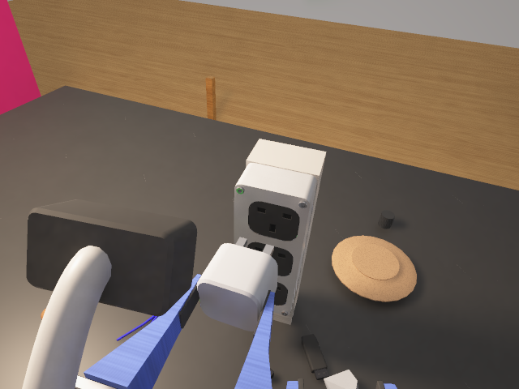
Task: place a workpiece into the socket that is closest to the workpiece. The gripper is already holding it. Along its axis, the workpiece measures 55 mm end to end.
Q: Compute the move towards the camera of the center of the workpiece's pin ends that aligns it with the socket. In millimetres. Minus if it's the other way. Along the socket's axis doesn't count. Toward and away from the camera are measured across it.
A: 7.2
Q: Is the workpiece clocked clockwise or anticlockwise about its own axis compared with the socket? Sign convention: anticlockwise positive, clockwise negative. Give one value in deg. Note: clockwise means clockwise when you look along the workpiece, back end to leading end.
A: 3.5
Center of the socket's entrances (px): (273, 221)
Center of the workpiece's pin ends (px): (257, 251)
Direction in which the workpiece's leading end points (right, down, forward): [0.36, -0.57, 0.74]
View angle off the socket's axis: 44.2 degrees
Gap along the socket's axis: 30.3 mm
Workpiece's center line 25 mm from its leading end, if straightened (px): (247, 275)
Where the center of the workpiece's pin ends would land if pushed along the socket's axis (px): (267, 226)
